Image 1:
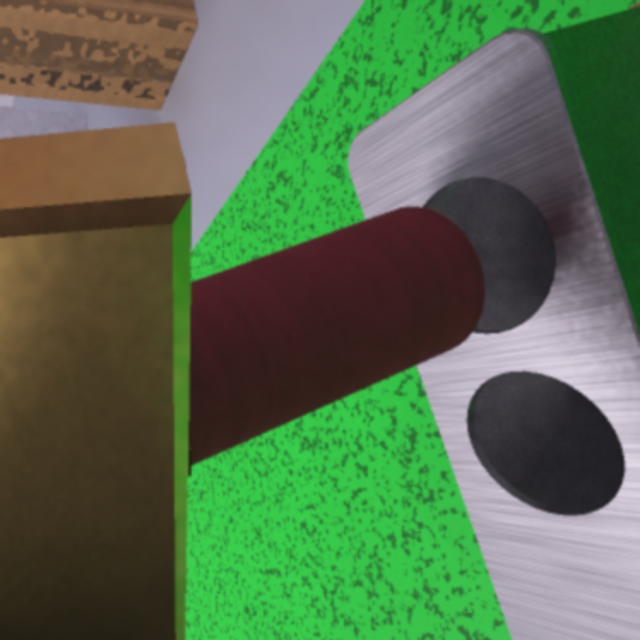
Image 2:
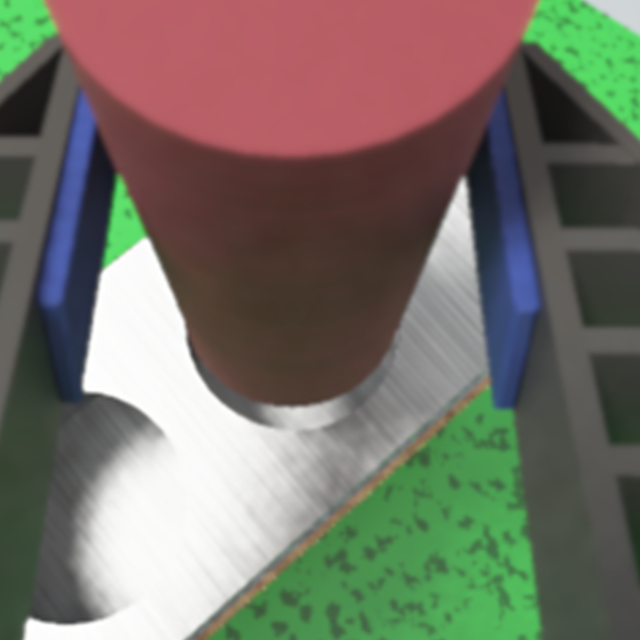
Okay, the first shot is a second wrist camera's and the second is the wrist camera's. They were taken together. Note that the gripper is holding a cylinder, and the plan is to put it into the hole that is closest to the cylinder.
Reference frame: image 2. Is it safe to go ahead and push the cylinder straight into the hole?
Yes. It's lined up and straight, so push it straight in.
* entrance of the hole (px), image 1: (474, 259)
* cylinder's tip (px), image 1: (414, 282)
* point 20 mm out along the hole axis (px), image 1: (398, 289)
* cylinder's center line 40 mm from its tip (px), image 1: (245, 350)
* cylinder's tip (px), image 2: (292, 297)
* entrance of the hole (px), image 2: (292, 319)
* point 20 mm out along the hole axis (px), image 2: (291, 290)
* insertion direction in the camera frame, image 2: [0.01, 0.34, 0.94]
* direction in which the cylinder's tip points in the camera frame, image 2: [0.01, 0.34, 0.94]
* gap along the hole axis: 15.9 mm
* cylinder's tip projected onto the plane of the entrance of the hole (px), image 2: (292, 319)
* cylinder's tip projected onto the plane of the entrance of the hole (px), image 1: (474, 259)

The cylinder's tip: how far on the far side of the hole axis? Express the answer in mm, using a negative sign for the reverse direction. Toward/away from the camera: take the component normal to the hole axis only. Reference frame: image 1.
0.0
